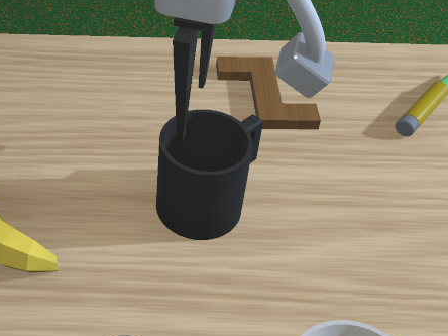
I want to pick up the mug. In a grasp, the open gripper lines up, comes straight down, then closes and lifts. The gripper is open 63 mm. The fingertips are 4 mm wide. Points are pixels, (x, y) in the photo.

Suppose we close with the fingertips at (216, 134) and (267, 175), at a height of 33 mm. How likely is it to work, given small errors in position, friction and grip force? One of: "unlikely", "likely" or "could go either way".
likely
